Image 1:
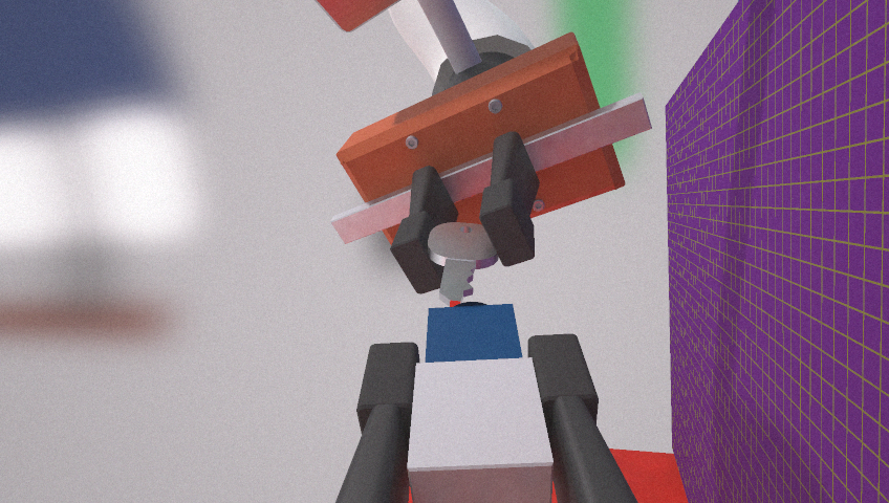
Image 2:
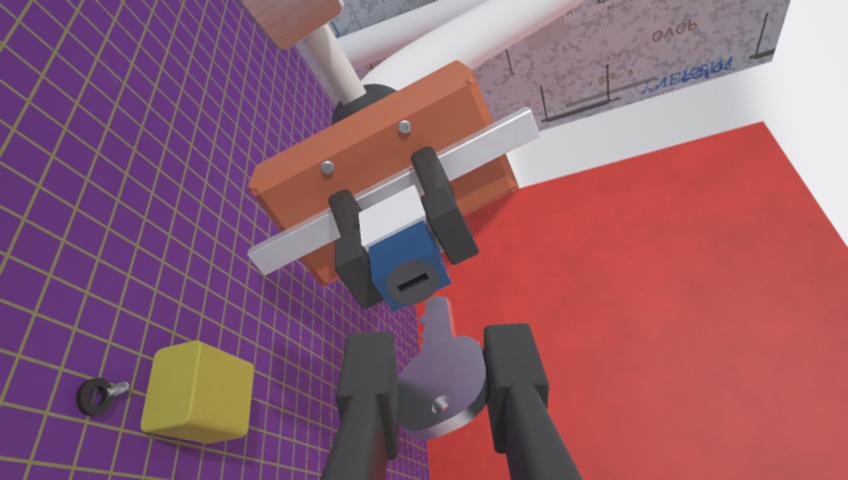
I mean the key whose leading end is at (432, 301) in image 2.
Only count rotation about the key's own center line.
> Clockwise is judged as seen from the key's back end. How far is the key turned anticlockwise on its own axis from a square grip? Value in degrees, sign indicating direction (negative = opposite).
28
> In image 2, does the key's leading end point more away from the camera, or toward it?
Away
